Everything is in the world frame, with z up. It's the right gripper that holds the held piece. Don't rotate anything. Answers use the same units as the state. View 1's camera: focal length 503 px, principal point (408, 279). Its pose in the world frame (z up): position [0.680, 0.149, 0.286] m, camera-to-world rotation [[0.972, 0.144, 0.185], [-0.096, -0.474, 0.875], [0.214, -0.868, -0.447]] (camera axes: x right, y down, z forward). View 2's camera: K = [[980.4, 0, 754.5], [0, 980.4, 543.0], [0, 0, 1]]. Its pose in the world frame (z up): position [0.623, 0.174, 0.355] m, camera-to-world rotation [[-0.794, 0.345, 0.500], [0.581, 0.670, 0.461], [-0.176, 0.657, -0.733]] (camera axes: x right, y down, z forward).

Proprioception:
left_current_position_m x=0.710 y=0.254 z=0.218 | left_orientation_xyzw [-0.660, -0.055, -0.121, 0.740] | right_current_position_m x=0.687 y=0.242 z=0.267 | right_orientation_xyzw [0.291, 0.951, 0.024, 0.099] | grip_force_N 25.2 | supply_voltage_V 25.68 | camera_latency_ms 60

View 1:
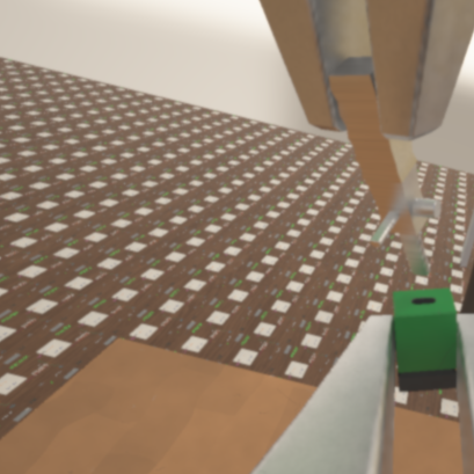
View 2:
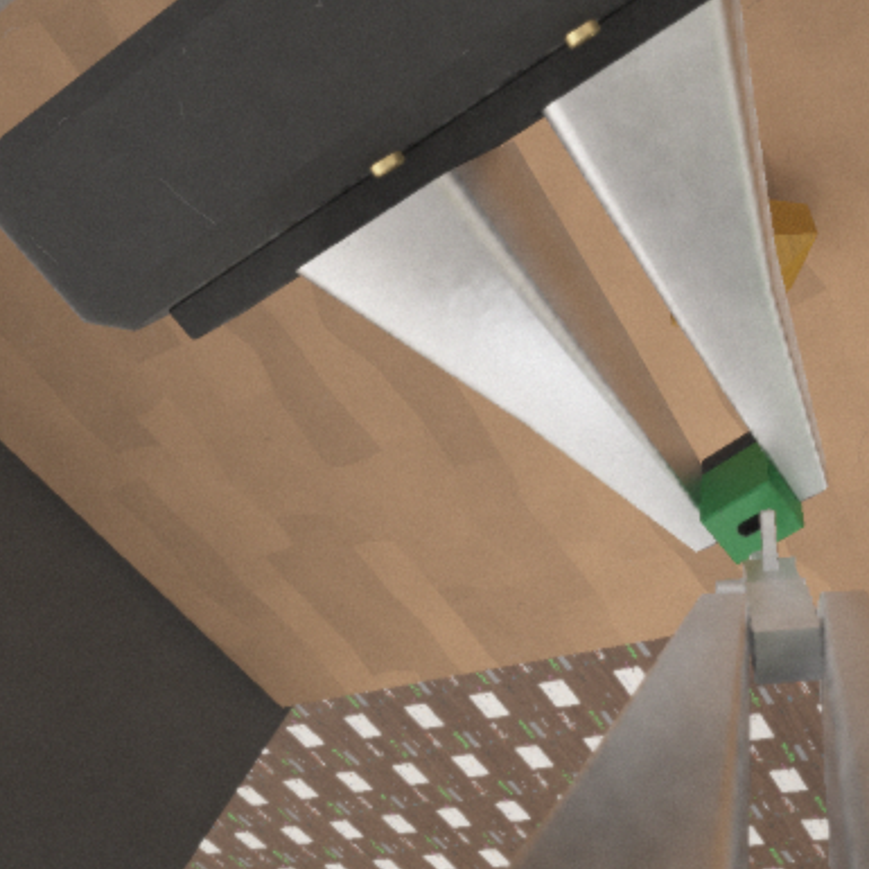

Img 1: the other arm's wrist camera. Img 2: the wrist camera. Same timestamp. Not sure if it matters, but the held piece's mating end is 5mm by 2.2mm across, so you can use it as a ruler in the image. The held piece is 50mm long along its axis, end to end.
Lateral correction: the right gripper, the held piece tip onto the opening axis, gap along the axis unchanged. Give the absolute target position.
x=0.687 y=0.239 z=0.267
